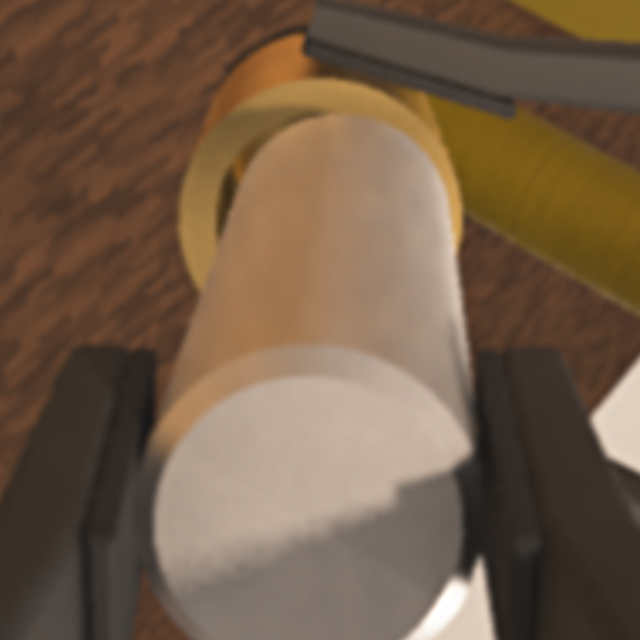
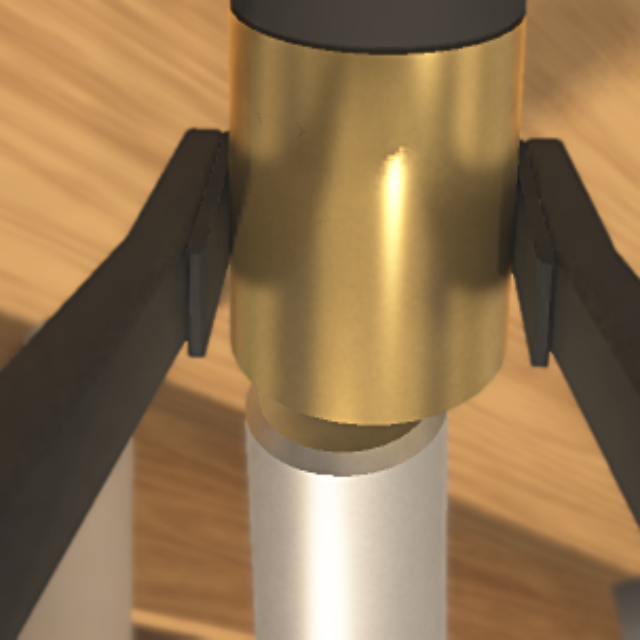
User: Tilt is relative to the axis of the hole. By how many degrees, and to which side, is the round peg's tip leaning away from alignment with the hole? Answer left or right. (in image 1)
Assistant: 2 degrees, right

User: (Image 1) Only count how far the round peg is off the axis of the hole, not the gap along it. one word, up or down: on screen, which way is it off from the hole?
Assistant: up

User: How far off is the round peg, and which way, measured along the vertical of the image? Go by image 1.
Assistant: 2.1 mm toward the top

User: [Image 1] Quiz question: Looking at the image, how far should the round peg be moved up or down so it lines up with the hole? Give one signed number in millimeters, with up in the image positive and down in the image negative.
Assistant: -2.1 mm

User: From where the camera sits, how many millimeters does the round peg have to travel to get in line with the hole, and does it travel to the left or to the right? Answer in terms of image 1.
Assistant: 2.7 mm, to the left
